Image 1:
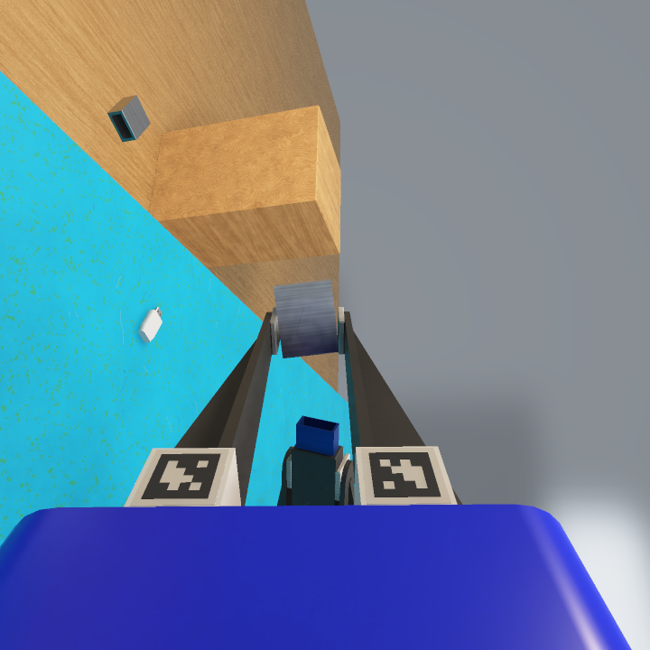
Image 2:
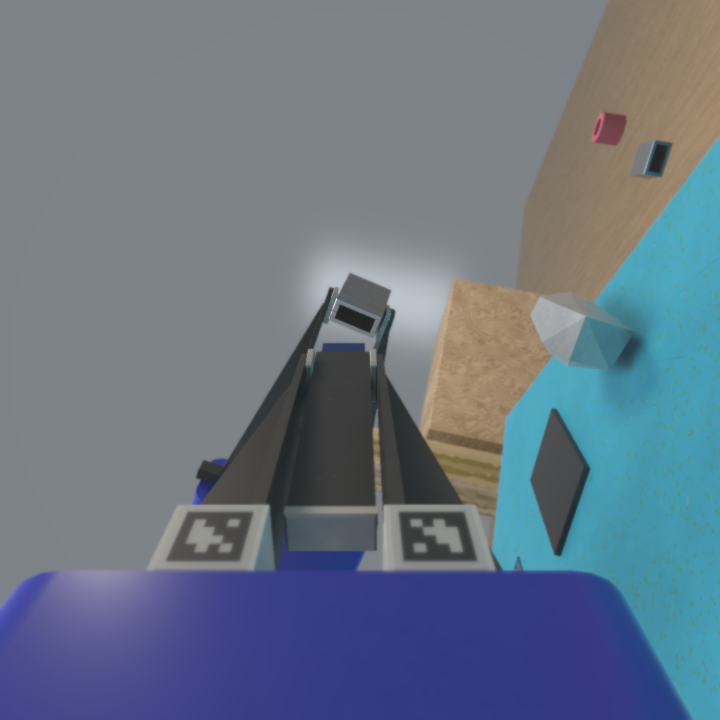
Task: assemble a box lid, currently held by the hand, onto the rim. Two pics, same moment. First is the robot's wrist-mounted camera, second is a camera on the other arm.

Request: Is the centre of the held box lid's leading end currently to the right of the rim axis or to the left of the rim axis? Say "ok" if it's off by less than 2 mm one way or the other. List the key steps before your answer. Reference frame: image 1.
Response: Leading end at (311, 352), rim at (317, 423)
Gap along the axis ≈ 30.1 mm
Pushed straight on, it lands at (311, 418)
Its miss has a component of 6.7 px left
Scale that way ≈ 2.44 px/mm
Offset = 6.7 / 2.44 = 2.7 mm
Answer: left
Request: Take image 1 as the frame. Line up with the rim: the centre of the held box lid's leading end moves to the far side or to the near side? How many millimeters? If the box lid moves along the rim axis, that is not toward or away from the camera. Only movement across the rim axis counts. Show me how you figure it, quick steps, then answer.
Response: Image 1: leading end at (311, 352), rim at (317, 423)
Image 2: leading end at (354, 318), rim at (344, 351)
Let g be the gap along the axis, d the offset away from image 1's camera, and s the offset to the right in image 1
s ≈ -2.8 mm
In image 1 it looks 27.3 mm out along the axis: 0.83 g + 0.55 d = 27.3
In image 2 it looks 14.5 mm out along the axis: 0.39 g + 0.88 d + 0.25 s = 14.5
Solving: g = 30.4 mm, d = 3.8 mm
Answer: near side, 3.8 mm
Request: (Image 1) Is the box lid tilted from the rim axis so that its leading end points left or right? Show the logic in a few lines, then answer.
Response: Leading end at (311, 352)
20 mm back along its center line: (305, 301)
If it were straight, that would be at (311, 303)
The difference has a component of 6.6 px left
At about 2.64 px/mm, that's 6.6 / 2.64 = 2.5 mm
Its back end leans asin(2.5 / 20) = 7° that way, so its leading end points right
Answer: right
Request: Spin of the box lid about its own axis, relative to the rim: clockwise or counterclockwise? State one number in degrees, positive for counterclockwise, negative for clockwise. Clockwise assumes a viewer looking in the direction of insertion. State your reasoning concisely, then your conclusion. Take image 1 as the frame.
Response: Across its leading end, its midline runs from (284, 355) to (338, 349)
Matched to the rim, that would run from (286, 353) to (337, 351)
So it's rolled about 21° counterclockwise
Answer: +21
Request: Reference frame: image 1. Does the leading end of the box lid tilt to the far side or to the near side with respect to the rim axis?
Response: near side
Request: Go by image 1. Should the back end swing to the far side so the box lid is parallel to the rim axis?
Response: no
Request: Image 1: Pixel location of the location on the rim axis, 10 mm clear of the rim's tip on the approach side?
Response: (317, 402)
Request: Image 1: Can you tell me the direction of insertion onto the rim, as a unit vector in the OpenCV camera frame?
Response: [-0.01, 0.93, 0.37]
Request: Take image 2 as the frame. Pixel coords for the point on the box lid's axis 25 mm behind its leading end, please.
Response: (365, 293)
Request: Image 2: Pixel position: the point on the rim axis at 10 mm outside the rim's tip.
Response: (344, 341)
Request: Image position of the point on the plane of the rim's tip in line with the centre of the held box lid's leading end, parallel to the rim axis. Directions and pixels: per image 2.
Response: (354, 344)
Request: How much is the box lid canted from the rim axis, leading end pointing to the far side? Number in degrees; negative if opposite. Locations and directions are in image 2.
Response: +10
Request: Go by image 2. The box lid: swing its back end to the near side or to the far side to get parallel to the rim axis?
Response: far side
